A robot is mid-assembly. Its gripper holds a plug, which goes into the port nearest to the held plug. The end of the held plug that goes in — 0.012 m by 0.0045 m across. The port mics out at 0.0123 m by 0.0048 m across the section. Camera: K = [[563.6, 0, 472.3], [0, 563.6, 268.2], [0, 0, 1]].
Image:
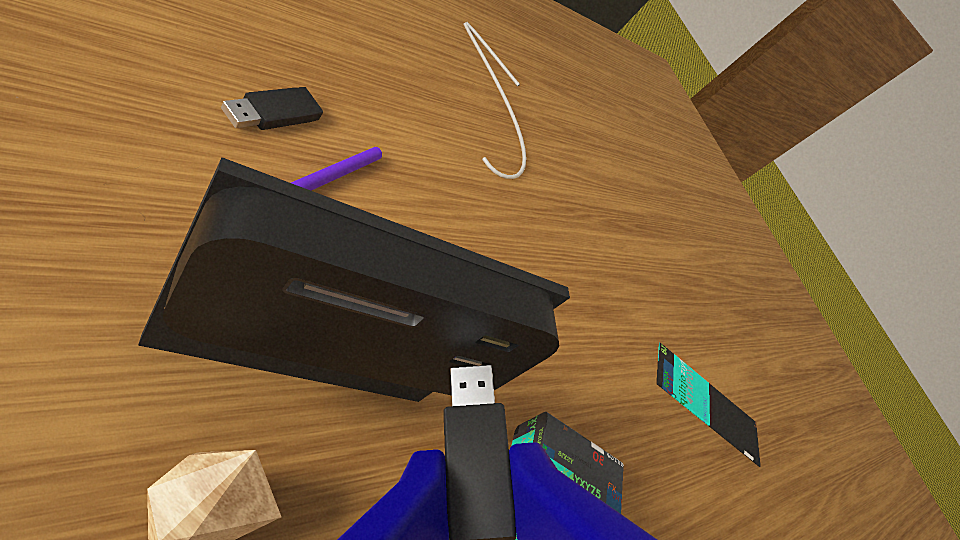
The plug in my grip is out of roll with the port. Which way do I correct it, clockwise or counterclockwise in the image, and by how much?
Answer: Clockwise, by 37°.
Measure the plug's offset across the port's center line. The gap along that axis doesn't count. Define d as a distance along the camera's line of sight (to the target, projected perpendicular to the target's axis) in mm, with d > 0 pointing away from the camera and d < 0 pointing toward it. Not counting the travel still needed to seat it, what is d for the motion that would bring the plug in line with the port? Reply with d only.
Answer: 4.3
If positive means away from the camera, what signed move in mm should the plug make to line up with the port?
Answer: +4.3 mm
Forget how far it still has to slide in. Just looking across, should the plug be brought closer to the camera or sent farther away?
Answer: farther away
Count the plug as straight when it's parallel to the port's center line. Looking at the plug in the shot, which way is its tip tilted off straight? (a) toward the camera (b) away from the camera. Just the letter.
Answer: a
